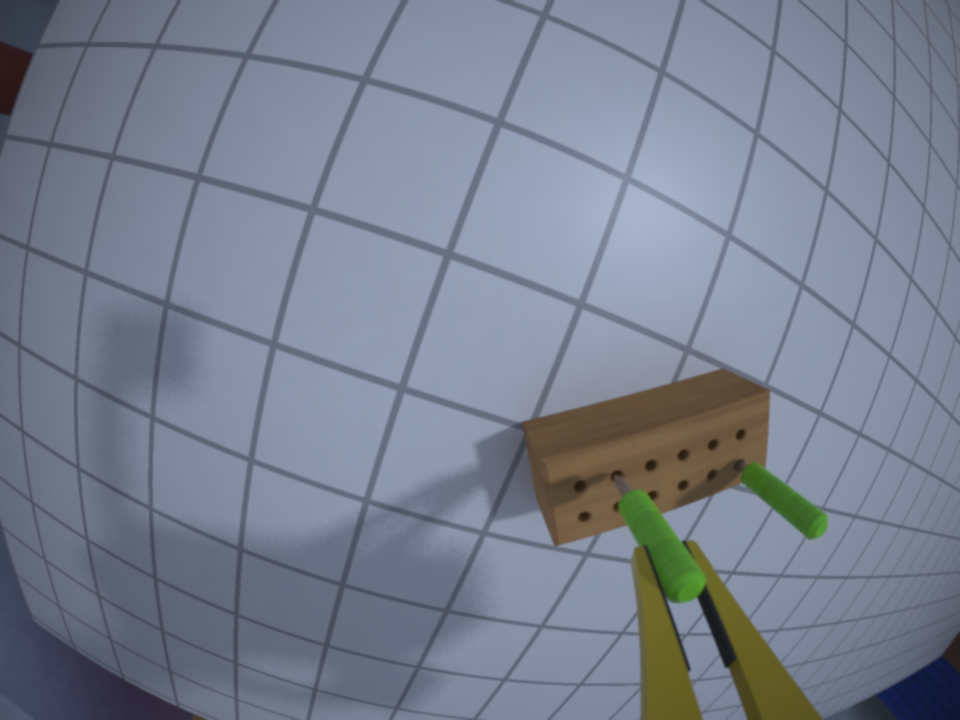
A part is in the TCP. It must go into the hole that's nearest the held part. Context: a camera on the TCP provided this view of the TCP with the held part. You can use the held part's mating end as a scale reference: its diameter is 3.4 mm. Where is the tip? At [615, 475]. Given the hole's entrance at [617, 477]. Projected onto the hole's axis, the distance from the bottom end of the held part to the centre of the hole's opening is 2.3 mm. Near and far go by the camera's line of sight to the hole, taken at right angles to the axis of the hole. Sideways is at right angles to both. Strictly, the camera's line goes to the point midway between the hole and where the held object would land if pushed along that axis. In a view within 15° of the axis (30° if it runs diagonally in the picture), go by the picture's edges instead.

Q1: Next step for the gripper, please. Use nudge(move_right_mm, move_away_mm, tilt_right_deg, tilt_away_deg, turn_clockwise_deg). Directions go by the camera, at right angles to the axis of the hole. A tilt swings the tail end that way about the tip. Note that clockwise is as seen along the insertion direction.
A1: nudge(0.0, 2.8, 2, 5, 0)
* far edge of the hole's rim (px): [620, 481]
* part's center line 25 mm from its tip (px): [640, 514]
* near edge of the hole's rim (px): [613, 473]
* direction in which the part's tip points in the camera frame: [0.00, -0.19, 0.98]
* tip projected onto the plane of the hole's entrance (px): [612, 471]
